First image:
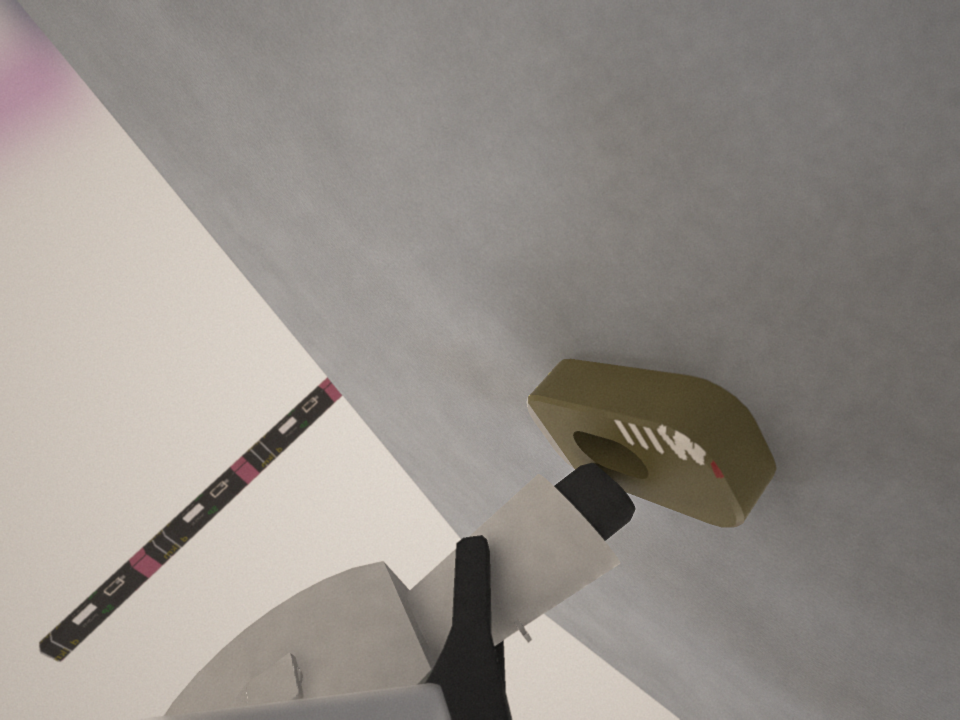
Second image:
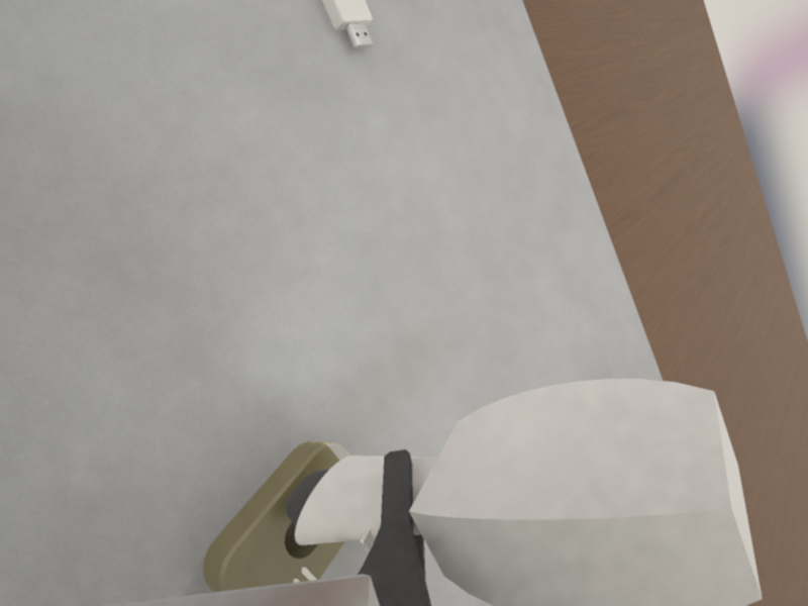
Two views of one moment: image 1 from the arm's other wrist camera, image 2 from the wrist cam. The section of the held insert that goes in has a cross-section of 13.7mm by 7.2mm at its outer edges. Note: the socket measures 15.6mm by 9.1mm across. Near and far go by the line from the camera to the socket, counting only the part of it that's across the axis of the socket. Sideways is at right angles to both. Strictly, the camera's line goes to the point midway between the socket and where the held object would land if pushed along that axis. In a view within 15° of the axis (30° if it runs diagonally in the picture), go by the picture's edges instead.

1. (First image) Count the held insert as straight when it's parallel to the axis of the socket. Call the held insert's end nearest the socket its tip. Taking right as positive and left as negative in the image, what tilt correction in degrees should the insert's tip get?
-13.2°
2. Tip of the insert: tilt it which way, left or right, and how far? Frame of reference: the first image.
13.2° to the left
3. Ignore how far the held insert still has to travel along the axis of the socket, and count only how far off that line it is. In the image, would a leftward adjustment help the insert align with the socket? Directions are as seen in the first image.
Yes
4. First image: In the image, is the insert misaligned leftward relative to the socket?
No
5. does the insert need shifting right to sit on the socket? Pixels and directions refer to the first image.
no
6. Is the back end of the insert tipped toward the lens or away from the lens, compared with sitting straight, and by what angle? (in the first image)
Away from the lens, 7.4°
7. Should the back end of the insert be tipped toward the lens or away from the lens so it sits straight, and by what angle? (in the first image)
Toward the lens, 7.4°
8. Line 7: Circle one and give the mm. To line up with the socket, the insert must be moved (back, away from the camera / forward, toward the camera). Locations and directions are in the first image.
Forward, toward the camera, 6 mm
